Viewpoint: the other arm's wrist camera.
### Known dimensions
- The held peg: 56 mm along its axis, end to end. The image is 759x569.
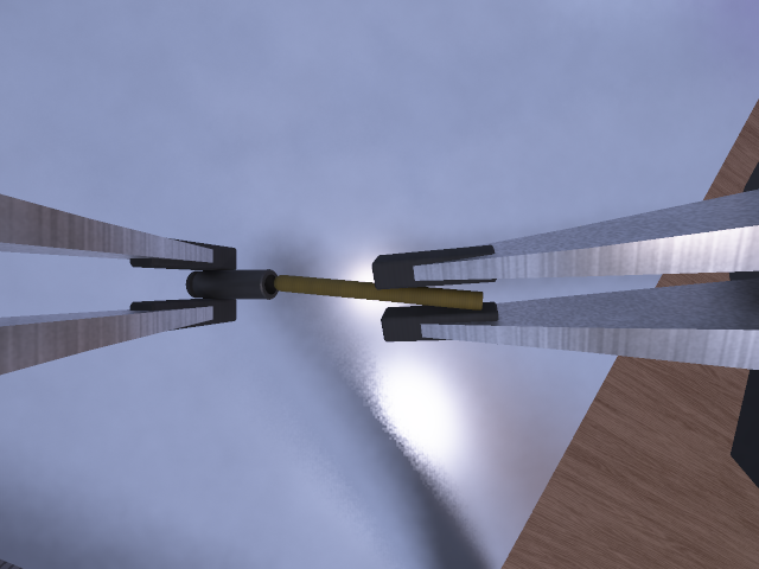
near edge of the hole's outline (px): (264, 284)
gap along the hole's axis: 0 mm
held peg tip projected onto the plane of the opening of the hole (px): (274, 282)
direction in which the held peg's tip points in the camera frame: [-0.97, -0.08, 0.21]
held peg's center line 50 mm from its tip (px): (455, 298)
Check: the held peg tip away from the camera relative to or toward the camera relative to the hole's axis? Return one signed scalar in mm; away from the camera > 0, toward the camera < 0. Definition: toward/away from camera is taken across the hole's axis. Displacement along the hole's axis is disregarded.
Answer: 1
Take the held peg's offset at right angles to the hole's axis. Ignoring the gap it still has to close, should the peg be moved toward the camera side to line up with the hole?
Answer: Yes
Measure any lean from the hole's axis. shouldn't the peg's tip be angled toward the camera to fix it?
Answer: no
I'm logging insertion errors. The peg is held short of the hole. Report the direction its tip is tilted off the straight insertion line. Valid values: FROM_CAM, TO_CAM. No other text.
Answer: TO_CAM
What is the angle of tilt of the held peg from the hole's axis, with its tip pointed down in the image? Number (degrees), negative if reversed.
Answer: -5
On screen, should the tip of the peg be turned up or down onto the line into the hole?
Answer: down
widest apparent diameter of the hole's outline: 20 px
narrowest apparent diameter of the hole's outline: 13 px
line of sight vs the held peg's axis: 62°
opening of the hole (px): (271, 284)
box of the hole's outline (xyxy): [264, 274, 277, 294]
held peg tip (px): (274, 282)
